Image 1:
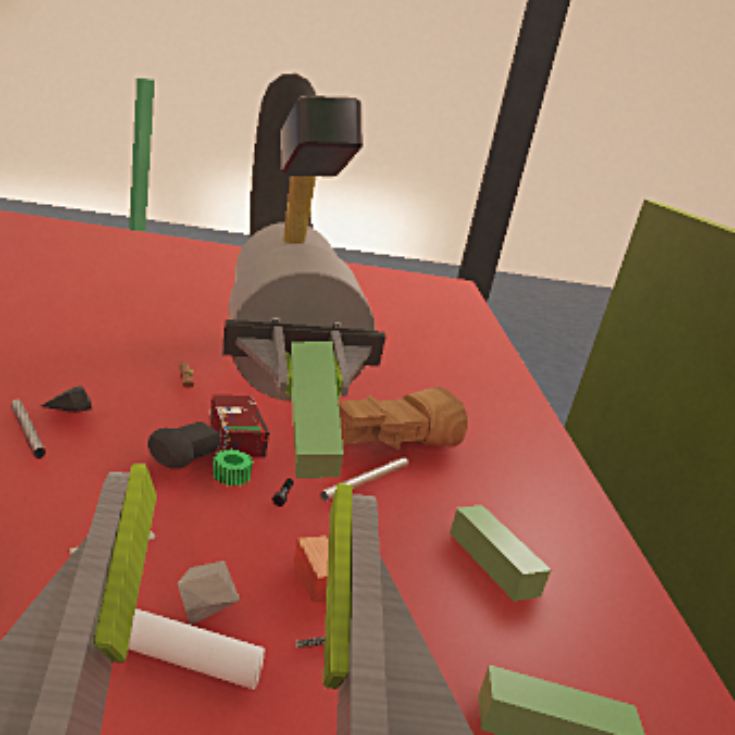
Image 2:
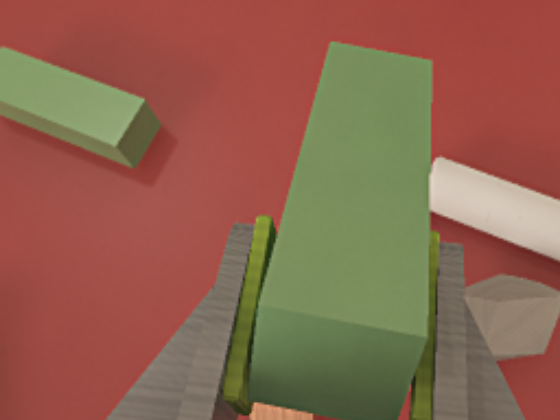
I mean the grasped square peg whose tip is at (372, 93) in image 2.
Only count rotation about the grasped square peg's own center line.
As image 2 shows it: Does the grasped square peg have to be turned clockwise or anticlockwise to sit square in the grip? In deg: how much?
7.8° anticlockwise
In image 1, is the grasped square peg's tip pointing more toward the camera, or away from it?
Toward
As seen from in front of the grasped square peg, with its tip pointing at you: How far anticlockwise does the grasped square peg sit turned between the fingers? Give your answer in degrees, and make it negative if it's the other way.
7.8
